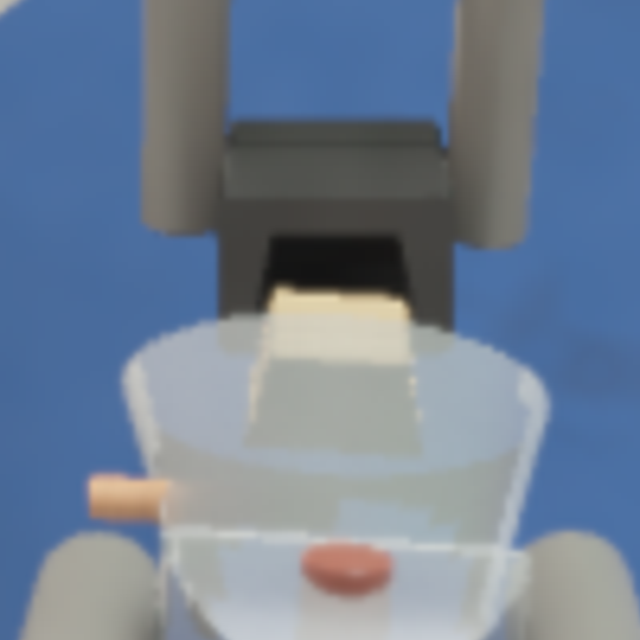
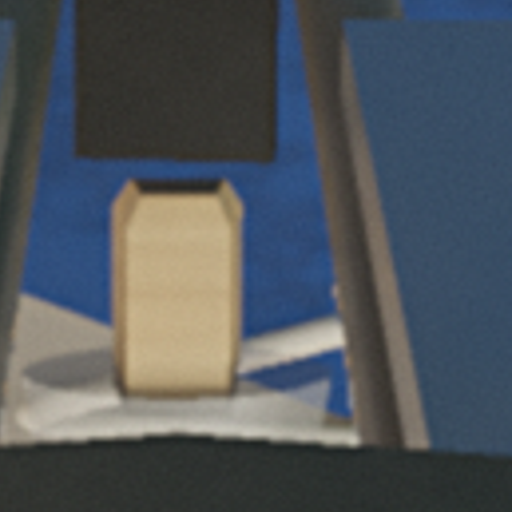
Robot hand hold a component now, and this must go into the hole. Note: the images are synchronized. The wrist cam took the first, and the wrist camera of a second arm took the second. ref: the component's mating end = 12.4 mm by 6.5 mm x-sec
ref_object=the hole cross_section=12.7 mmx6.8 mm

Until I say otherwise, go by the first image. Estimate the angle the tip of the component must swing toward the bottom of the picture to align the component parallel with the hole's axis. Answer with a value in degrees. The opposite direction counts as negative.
0

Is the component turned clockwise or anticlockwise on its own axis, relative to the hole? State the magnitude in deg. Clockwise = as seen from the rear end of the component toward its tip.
clockwise, 4 deg

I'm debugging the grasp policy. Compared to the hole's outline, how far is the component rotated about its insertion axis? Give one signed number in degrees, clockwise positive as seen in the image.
4°

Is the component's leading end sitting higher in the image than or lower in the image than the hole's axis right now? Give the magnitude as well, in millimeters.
lower, 2.7 mm

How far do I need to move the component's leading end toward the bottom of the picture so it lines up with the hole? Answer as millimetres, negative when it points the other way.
-2.7

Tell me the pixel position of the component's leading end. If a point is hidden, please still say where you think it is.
(336, 328)

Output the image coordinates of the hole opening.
(335, 276)

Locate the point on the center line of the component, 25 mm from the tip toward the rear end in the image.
(336, 420)

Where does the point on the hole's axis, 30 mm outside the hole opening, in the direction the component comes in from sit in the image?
(336, 379)

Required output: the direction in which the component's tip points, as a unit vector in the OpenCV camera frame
[-0.02, -0.31, 0.95]

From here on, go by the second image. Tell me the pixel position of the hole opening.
(177, 138)

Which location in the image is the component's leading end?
(178, 187)

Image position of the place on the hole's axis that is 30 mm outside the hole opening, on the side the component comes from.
(175, 438)

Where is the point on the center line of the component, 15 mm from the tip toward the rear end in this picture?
(177, 335)

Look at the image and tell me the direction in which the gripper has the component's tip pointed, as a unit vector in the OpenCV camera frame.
[0.01, -0.99, -0.16]

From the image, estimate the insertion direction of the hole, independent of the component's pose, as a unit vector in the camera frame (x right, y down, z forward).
[0.01, -0.99, -0.16]

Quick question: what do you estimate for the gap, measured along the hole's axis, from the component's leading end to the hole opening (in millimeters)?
5.8 mm

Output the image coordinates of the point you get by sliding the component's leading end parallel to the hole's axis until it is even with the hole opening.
(179, 128)

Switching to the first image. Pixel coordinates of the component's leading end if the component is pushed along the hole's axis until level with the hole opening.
(336, 309)

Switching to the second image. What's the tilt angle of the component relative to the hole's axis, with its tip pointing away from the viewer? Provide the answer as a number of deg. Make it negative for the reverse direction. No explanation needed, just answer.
0
